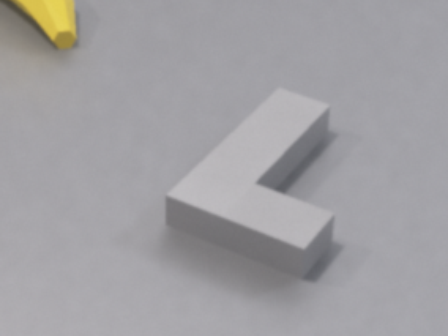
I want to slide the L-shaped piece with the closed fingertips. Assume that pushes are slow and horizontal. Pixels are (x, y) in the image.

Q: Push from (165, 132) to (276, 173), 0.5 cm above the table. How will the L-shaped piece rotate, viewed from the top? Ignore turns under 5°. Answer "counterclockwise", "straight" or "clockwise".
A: clockwise
